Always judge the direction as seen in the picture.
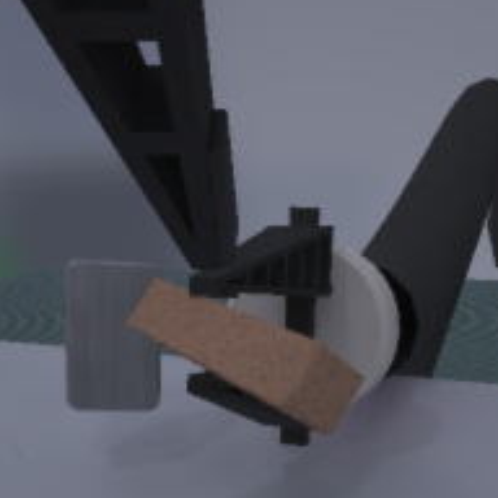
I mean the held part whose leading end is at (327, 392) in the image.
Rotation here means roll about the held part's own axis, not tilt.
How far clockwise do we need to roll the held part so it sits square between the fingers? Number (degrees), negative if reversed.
-30
